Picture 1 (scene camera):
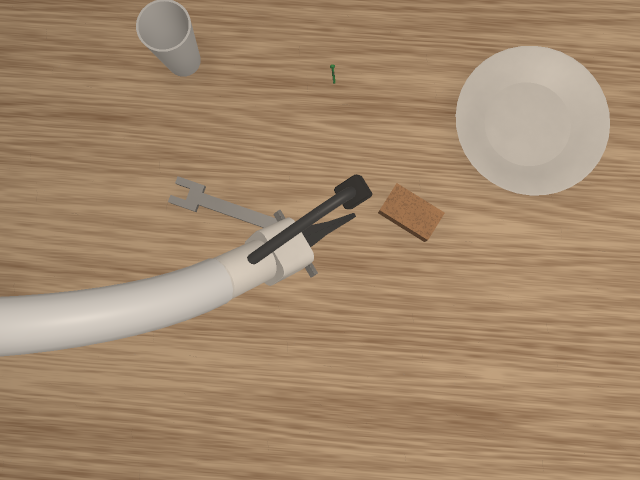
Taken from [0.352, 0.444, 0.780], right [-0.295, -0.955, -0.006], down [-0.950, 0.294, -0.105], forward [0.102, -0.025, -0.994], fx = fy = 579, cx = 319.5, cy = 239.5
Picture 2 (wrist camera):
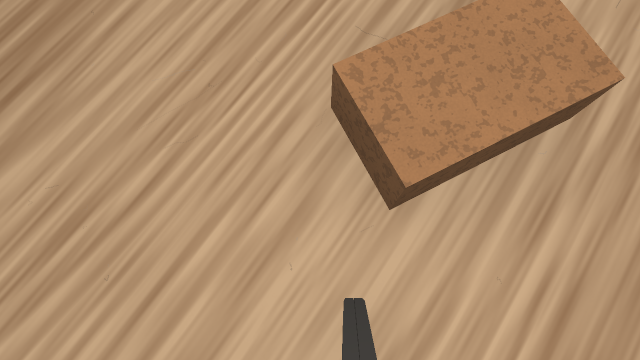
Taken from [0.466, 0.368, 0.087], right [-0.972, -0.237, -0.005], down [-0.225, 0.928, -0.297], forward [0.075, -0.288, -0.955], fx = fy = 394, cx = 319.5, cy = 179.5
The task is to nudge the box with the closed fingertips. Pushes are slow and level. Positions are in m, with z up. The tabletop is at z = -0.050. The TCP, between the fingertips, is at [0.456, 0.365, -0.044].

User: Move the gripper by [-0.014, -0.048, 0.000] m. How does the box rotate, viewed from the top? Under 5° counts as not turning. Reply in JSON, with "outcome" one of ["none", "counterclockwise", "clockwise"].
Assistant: {"outcome": "clockwise"}

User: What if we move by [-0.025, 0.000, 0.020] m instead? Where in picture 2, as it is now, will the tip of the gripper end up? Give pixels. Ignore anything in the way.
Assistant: [451, 326]
